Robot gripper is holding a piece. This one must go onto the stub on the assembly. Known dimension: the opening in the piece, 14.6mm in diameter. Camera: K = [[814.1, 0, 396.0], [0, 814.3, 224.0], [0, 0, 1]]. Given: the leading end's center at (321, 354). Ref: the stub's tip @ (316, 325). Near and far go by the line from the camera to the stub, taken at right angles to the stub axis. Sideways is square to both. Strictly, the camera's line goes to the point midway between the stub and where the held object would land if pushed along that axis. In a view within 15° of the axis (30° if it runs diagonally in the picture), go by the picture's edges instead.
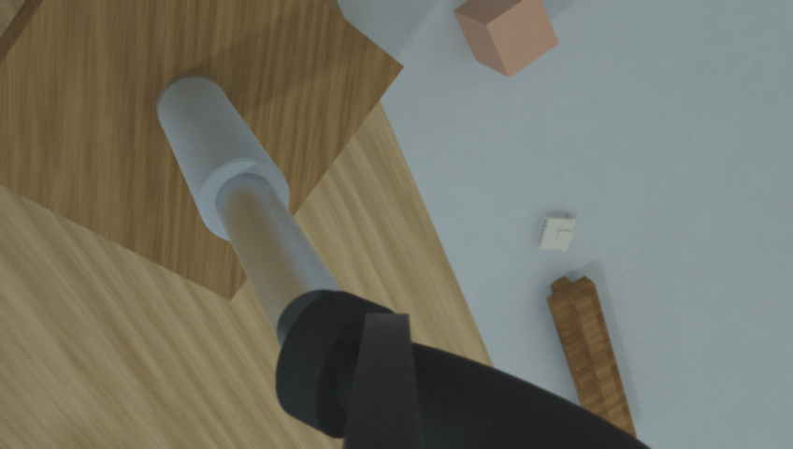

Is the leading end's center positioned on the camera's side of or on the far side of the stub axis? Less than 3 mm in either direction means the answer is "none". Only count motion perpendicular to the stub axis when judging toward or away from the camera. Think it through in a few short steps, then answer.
Leading end at (321, 354), stub at (316, 325)
Gap along the axis ≈ 8.2 mm
Pushed straight on, it lands at (307, 327)
Its miss has a component of 3.1 px towards the camera
Scale that way ≈ 4.97 px/mm
Offset = 3.1 / 4.97 = 0.6 mm
Answer: none
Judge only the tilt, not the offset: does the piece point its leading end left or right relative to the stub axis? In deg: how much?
Left, 29°
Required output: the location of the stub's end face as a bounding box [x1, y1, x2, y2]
[276, 289, 355, 360]
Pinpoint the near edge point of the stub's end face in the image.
(299, 295)
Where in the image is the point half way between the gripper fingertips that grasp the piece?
(388, 385)
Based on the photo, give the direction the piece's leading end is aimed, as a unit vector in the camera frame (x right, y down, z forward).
[-0.79, -0.26, 0.55]
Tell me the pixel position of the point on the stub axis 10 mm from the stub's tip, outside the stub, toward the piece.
(335, 358)
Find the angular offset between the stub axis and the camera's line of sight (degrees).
36°
